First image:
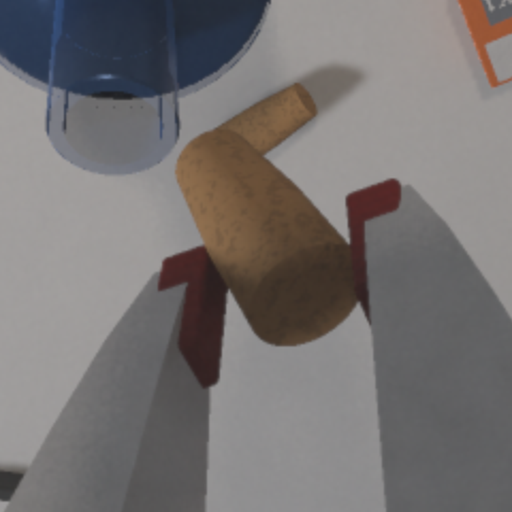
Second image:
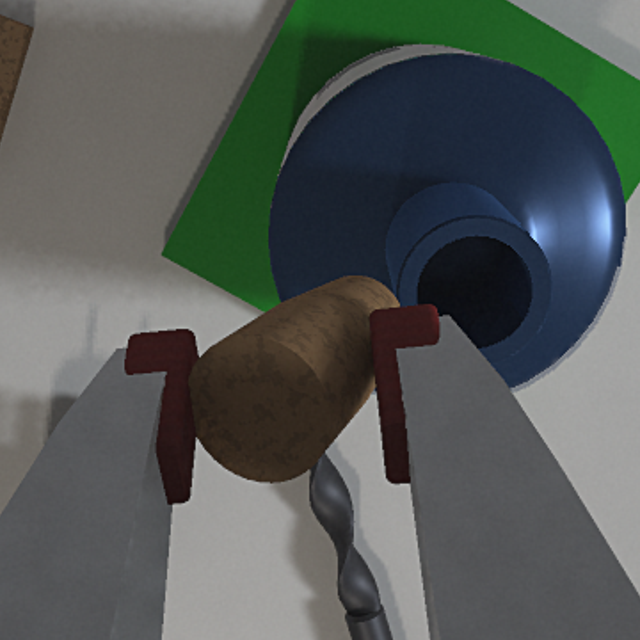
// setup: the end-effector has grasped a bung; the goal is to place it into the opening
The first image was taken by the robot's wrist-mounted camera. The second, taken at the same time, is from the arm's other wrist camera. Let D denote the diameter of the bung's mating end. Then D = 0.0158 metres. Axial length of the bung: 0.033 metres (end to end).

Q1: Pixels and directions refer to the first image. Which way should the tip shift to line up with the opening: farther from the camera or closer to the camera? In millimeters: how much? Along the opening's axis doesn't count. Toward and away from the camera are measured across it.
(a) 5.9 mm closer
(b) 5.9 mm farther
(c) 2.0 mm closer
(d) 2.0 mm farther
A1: b
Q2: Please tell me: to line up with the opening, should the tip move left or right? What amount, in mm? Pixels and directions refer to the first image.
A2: 15.6 mm left
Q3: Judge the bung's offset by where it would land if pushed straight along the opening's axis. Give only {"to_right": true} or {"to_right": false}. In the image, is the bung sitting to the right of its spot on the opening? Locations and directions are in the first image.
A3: {"to_right": true}
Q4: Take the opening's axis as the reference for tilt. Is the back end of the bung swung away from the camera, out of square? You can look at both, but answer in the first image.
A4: No
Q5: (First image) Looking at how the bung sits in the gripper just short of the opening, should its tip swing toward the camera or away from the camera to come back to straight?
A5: Its tip should swing 10.5° toward the camera.
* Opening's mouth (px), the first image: (113, 129)
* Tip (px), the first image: (213, 164)
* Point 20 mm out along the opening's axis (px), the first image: (112, 216)
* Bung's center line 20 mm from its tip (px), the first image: (266, 238)
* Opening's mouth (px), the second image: (474, 293)
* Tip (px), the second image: (358, 321)
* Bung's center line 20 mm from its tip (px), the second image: (302, 370)
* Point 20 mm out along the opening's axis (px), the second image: (493, 328)
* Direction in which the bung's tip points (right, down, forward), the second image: [0.38, -0.34, 0.86]
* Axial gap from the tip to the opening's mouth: 15.3 mm
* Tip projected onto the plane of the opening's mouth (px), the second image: (356, 294)
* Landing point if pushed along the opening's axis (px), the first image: (207, 100)
